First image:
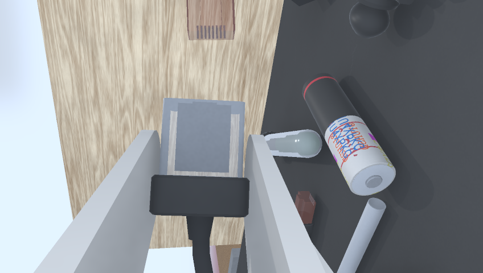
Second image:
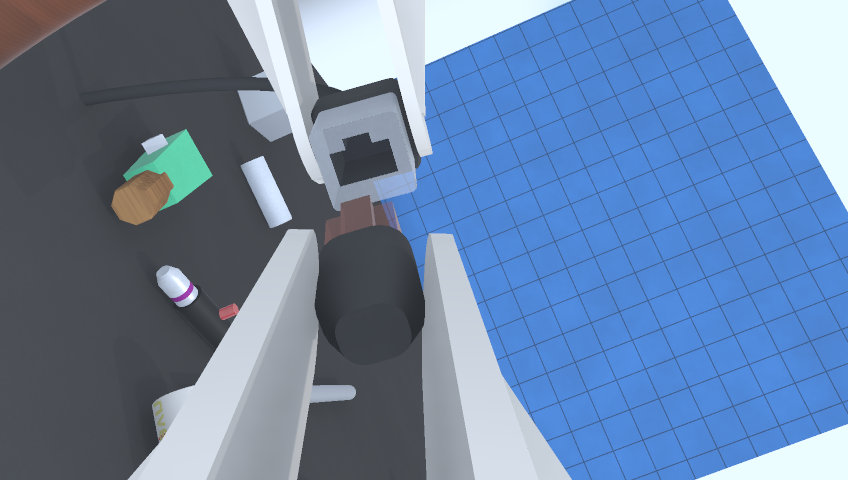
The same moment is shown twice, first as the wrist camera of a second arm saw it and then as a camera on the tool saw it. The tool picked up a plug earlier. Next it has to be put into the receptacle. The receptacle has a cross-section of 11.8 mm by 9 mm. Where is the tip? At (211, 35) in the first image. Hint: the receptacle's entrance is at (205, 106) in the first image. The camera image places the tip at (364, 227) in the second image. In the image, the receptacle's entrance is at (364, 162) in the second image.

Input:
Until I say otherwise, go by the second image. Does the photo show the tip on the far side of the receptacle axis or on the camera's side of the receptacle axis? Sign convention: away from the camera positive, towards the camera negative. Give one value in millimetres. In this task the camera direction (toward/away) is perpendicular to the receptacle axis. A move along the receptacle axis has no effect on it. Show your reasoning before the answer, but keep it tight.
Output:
The second image: tip at (364, 227), receptacle at (364, 162)
The first image: tip at (211, 35), receptacle at (205, 106)
Let g be the gap along the axis, d the offset away from the second image's camera, and s the offset to the right in the second image
s ≈ 1.4 mm
In the second image it looks 10.8 mm out along the axis: 0.32 g + 0.95 d - 0.02 s = 10.8
In the first image it looks 17.9 mm out along the axis: 0.98 g - 0.17 d - 0.08 s = 17.9
Solving: g = 19.2 mm, d = 4.9 mm
Final answer: 4.9
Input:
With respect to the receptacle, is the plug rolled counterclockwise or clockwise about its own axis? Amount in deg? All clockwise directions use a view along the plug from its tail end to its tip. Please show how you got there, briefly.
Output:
Across its tip, its midline runs from (332, 236) to (397, 217)
Matched to the receptacle, that would run from (332, 236) to (397, 217)
So it's rolled about 0°
Final answer: 0°
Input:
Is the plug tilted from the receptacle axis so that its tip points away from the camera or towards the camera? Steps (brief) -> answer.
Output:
If it were straight, the plug would be seen about 24° from end-on
It's seen about 23° from end-on
Its tail end leans 24 - 23 = 1° towards the camera, so its tip points away from the camera
Final answer: Away
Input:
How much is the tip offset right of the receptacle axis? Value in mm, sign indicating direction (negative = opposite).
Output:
1.4
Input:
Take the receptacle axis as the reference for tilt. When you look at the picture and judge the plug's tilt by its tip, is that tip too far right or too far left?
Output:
The tip is too far left.
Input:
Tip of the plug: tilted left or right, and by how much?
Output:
Left by 4°
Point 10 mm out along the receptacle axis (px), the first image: (207, 64)
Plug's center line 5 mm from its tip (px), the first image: (210, 16)
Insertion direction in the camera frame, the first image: [-0.04, 0.99, -0.10]
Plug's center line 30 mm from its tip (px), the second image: (372, 317)
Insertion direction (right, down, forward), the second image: [-0.04, -0.43, 0.90]
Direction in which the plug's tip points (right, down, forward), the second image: [-0.11, -0.41, 0.91]
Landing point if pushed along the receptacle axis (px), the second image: (368, 187)
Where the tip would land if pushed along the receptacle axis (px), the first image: (208, 110)
